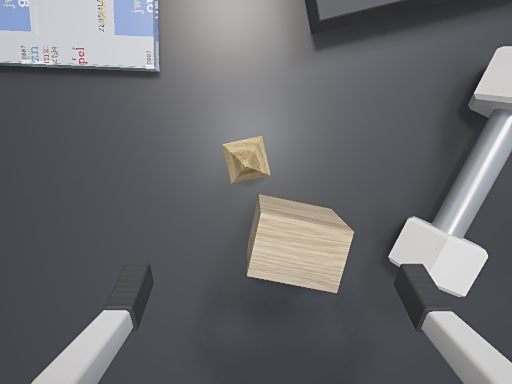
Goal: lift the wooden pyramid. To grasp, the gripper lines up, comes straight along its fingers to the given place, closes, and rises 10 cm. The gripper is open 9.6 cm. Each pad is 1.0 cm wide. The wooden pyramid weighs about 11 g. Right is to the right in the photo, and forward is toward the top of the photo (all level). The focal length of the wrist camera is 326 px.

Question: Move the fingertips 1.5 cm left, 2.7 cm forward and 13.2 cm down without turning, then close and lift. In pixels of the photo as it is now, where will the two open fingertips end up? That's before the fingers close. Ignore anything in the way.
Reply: (181, 166) and (305, 167)

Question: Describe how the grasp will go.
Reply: It's held firmly, and lifts cleanly.

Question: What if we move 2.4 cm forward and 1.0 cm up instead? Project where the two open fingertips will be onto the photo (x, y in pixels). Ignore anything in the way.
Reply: (139, 221) and (414, 223)
